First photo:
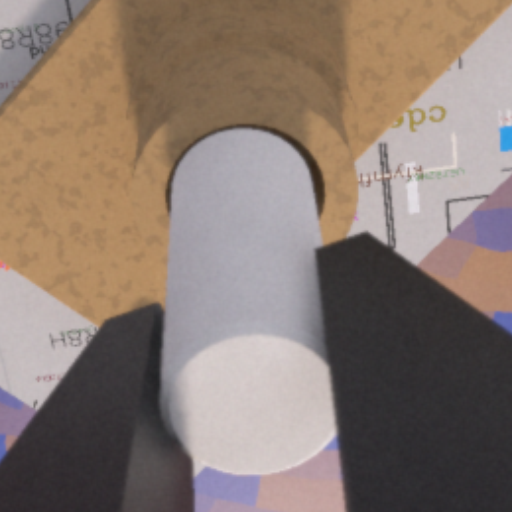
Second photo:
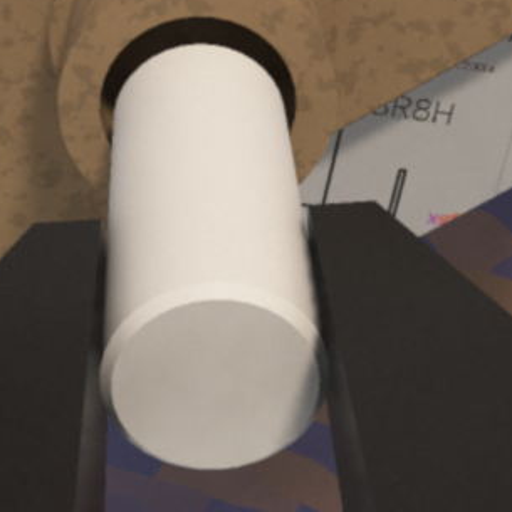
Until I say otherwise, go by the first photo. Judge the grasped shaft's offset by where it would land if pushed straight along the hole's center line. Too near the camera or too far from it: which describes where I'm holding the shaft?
Too near the camera.
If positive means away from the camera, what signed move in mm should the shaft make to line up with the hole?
+1 mm
